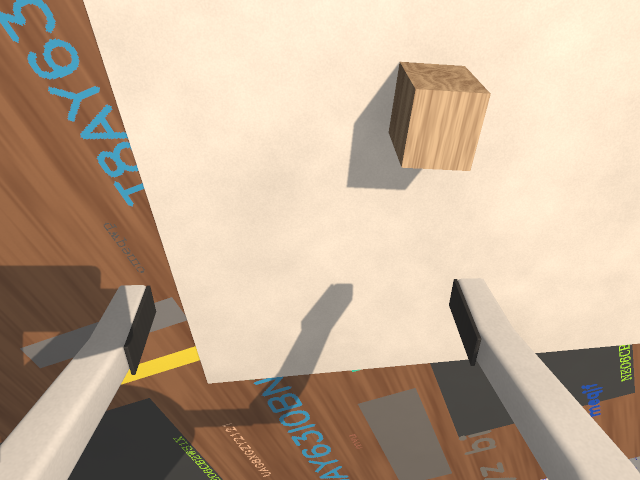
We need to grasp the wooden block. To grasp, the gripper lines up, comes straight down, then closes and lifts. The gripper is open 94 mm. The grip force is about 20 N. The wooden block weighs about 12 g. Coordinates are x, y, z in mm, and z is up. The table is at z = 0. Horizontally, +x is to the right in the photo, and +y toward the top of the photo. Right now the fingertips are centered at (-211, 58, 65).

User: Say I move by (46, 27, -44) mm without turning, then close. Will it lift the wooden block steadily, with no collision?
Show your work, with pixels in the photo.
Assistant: Open fingertips: (297, 155) and (557, 152)
Their height above the table: 21 mm
Way in: clear.
The fingers overlap it by 9 mm from their tips.
Width at the pads: 24 mm
Once gripped, the pads press on it head-on.
Weight: about 12 g
Center of mass: (434, 115), 12 mm horizontally from the middle of where it's gripped
The pads can hold that.
Answer: Yes

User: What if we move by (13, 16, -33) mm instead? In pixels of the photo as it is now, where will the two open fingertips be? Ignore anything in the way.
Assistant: (204, 199) and (471, 195)

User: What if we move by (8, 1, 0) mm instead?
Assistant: (180, 295) and (477, 289)

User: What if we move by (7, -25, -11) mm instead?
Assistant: (191, 329) and (451, 323)
